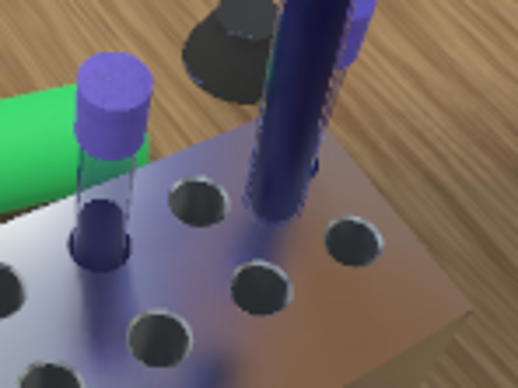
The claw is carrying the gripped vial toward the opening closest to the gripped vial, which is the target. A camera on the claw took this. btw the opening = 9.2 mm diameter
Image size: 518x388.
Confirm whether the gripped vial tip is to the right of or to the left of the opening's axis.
left

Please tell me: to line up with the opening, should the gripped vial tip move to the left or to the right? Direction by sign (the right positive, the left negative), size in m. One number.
+0.0022

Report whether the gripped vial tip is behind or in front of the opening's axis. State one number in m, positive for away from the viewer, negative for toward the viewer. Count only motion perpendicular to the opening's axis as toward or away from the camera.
-0.0028

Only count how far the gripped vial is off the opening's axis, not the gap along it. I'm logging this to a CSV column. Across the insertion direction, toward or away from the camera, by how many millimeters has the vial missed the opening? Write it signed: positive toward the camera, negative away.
2.8

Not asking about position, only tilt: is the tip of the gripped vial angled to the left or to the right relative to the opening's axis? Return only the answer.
right
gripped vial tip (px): [272, 206]
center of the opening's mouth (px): [260, 288]
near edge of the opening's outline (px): [253, 312]
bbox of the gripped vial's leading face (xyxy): [245, 184, 299, 228]
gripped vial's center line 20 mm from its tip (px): [292, 115]
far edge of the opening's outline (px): [268, 265]
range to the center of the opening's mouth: 17.3 cm
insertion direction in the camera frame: [-0.20, 0.69, 0.70]
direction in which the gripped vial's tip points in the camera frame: [-0.15, 0.71, 0.69]
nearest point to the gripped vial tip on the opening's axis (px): [292, 195]
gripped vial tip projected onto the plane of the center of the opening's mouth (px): [243, 298]
